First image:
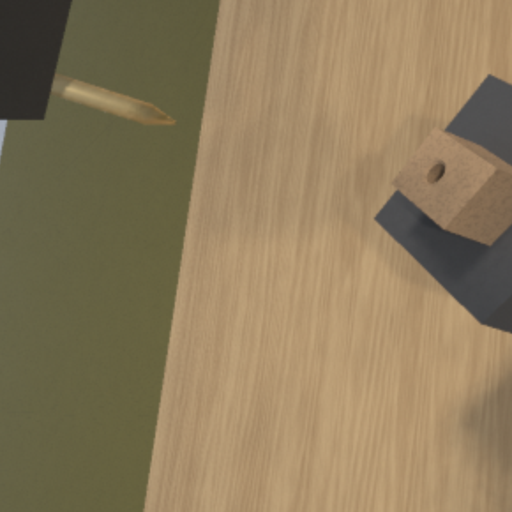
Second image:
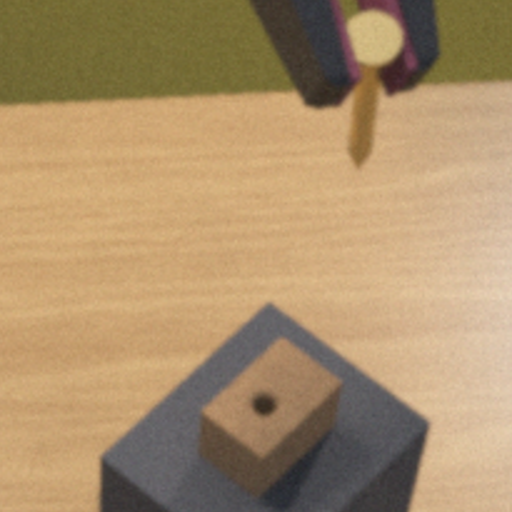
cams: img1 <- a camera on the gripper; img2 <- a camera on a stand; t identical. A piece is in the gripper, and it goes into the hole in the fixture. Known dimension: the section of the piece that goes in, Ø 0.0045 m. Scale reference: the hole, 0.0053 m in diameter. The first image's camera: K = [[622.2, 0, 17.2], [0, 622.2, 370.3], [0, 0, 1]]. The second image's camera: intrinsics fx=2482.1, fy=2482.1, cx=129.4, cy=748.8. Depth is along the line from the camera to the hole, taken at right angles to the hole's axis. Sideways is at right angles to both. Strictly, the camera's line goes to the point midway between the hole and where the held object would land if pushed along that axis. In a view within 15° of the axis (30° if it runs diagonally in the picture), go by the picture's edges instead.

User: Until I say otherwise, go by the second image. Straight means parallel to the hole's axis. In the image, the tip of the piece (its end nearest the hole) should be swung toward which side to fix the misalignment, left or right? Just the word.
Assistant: left
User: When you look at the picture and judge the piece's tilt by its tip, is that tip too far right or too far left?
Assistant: The tip is too far right.
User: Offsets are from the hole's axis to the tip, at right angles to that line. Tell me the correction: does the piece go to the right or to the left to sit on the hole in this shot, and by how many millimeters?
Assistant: To the left, 11.4 millimeters
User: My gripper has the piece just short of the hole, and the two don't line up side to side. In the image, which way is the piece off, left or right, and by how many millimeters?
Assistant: Right, 11.4 mm
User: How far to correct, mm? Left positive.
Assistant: 11.4 mm
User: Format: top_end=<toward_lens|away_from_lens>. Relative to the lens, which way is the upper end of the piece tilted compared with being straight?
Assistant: top_end=toward_lens
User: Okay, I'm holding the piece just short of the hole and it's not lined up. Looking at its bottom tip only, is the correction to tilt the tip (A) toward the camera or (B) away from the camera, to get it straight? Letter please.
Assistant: A
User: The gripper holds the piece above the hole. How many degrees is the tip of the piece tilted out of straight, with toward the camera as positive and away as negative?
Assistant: -10°
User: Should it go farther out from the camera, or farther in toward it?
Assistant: Farther in toward the camera, 2.3 mm.
